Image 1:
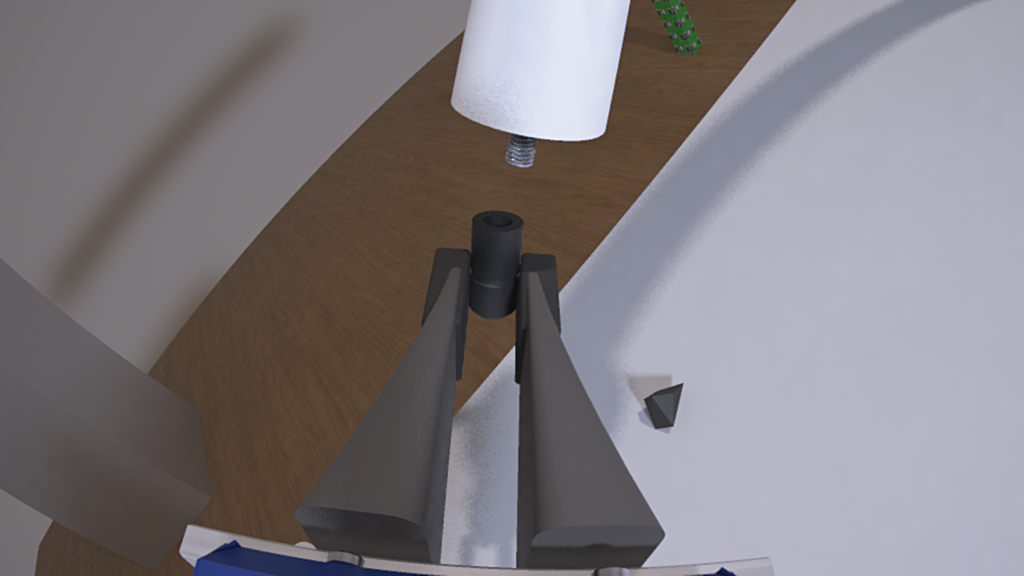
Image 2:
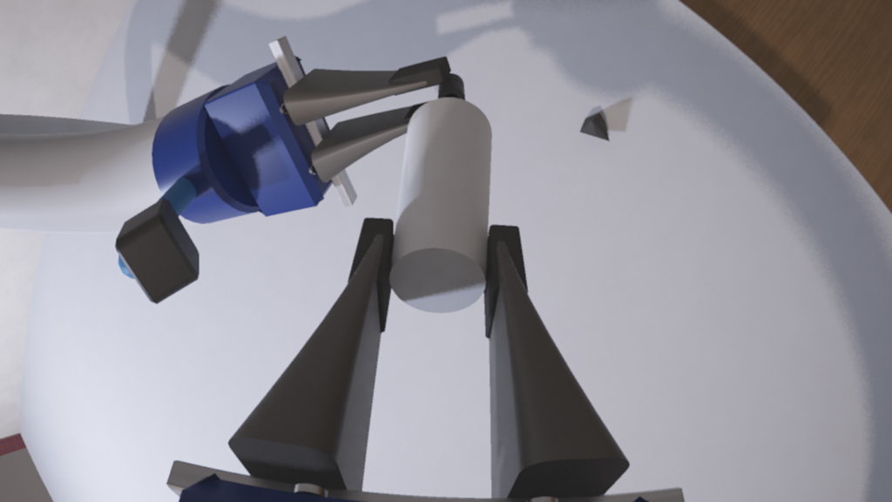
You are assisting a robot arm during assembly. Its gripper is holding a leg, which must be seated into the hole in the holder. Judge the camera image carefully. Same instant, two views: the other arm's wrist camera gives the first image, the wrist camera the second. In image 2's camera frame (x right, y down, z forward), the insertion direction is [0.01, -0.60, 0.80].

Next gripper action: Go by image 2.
Tilt the leg's back end 2.2° right and 6.7° toward the camera, pivoting on its leading end. Move the leg 0.38 cm toward the camera. Then slide it straight in.
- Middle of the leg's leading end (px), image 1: (519, 161)
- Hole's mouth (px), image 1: (497, 220)
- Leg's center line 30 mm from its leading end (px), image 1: (546, 21)
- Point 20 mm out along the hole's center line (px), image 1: (503, 134)
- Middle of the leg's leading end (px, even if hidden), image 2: (450, 121)
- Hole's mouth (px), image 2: (451, 100)
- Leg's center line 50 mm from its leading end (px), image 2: (444, 198)
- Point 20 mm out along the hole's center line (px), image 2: (451, 117)
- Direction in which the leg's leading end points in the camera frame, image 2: [0.05, -0.69, 0.72]
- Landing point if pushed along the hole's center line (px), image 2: (450, 109)
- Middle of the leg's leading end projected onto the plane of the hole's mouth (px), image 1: (514, 224)

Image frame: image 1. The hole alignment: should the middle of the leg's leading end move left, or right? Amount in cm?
Left, 0.36 cm

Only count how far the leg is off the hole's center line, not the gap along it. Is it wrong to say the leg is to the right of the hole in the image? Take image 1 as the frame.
No
